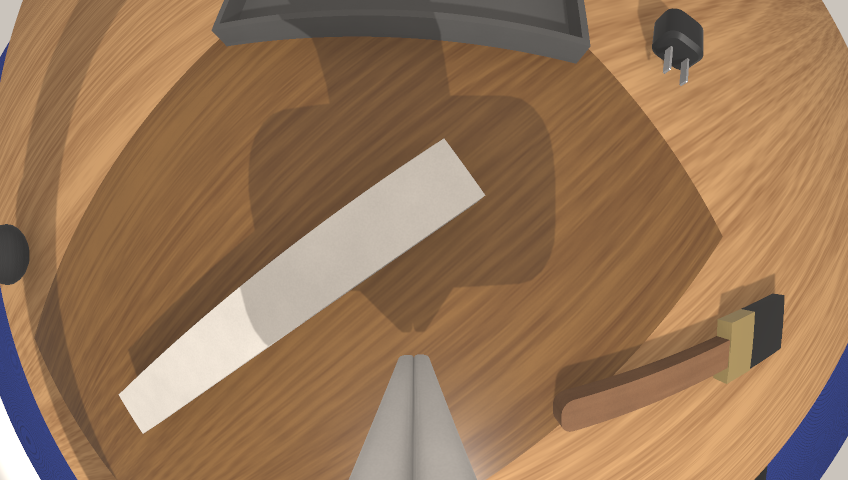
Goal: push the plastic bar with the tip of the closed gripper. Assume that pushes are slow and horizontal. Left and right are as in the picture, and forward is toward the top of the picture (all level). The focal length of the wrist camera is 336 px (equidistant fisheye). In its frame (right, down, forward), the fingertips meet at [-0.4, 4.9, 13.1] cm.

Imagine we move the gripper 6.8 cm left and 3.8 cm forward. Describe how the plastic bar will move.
It slides, and turns counterclockwise by about 15° (seen from above).

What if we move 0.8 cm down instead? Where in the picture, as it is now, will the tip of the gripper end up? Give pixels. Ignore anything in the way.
[414, 354]

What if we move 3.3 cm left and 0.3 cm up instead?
[332, 360]
